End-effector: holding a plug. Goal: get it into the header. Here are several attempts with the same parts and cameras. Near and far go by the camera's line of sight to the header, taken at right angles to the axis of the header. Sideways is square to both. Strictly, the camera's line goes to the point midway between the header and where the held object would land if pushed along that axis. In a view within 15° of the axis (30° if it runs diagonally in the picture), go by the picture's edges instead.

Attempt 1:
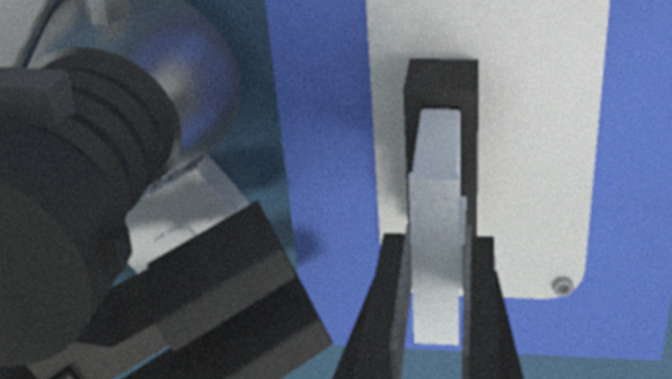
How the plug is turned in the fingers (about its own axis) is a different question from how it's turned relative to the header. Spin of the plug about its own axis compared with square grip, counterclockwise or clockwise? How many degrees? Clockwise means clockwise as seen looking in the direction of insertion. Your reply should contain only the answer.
0.0°
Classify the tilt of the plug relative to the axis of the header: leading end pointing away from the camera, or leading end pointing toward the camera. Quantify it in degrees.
0.0°
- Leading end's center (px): [441, 183]

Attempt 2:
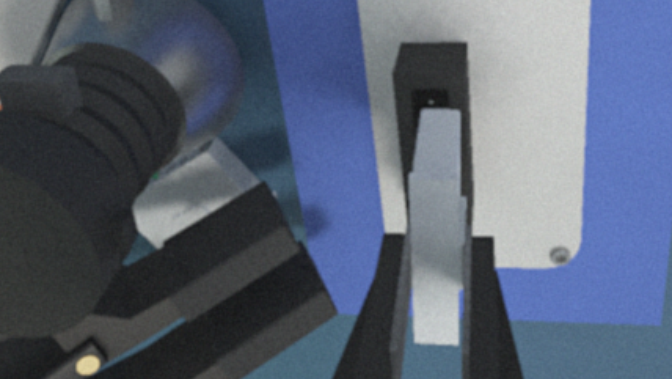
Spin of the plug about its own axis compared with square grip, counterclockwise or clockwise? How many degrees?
0.0°
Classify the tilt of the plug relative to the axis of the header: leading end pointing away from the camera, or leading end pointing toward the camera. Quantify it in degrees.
2.7° away
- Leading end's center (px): [441, 183]

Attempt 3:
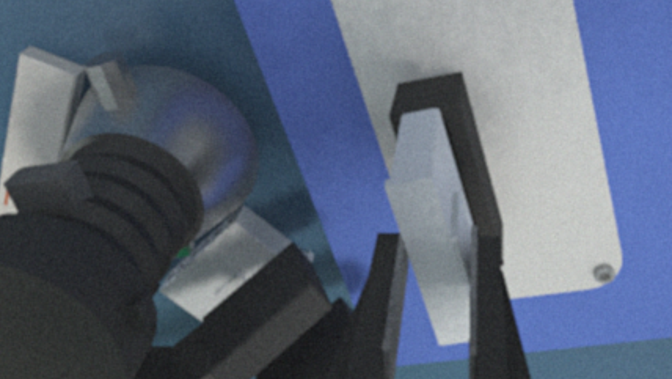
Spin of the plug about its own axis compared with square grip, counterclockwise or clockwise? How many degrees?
13.8° counterclockwise
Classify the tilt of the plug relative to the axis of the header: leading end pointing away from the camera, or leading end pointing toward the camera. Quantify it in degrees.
0.3° away
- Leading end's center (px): [441, 183]

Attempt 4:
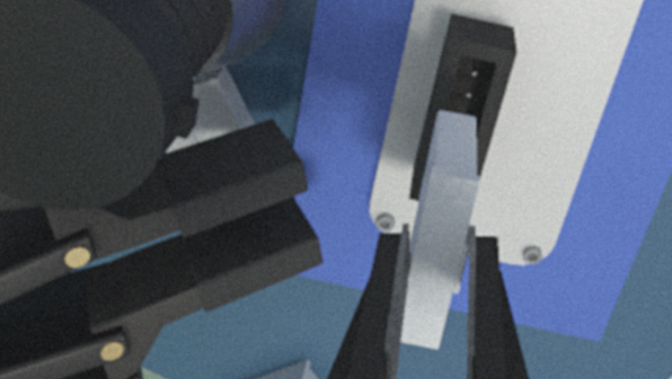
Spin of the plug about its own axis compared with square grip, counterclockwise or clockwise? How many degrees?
11.3° clockwise
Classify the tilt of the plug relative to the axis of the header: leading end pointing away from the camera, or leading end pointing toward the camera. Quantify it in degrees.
1.8° away
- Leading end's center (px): [440, 187]

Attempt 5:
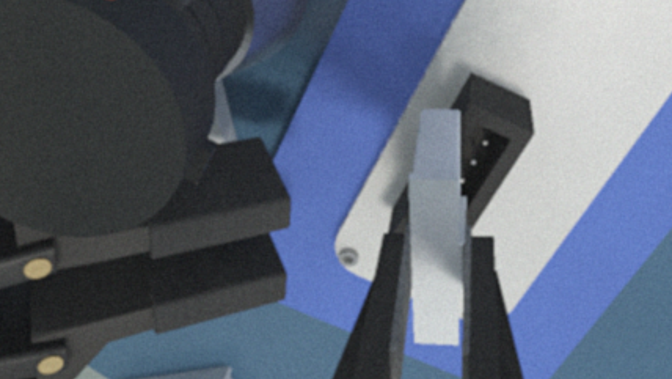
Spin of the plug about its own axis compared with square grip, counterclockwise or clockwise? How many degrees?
0.0°
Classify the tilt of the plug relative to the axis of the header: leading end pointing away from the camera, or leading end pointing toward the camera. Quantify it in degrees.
0.0°
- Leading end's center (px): [441, 183]

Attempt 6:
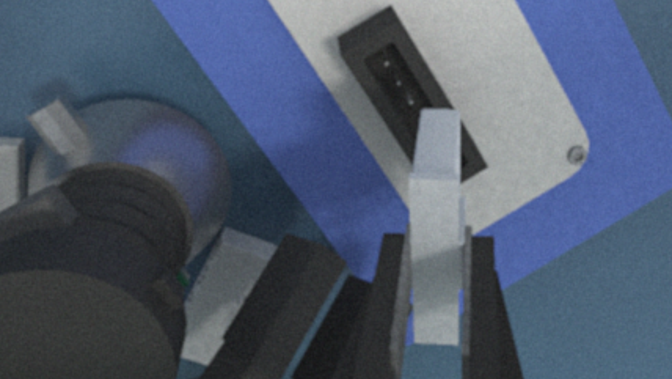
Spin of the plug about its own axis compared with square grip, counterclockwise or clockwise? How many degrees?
0.0°
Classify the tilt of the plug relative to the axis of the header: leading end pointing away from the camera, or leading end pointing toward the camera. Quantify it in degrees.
2.6° toward
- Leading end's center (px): [441, 183]

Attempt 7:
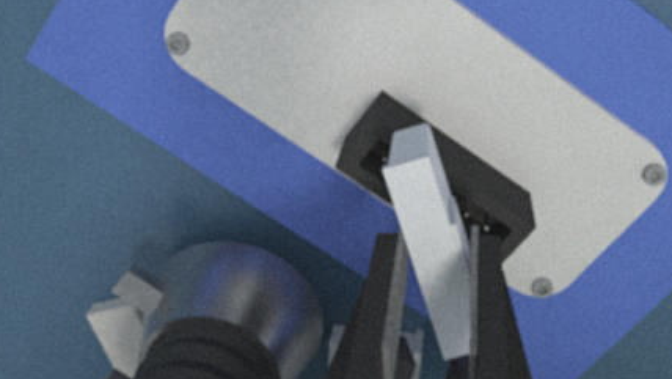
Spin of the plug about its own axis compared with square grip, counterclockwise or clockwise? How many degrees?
17.0° counterclockwise
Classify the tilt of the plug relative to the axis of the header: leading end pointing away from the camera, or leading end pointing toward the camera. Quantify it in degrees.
10.5° away
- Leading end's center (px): [435, 206]

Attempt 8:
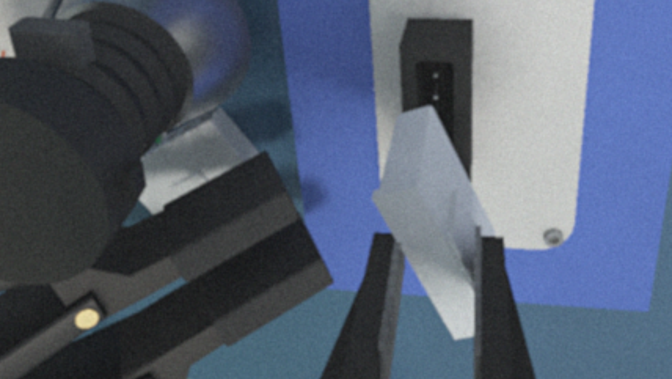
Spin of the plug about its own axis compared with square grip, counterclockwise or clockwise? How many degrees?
21.8° counterclockwise
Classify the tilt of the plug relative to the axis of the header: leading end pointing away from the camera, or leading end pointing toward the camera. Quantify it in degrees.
3.6° toward
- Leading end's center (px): [448, 176]
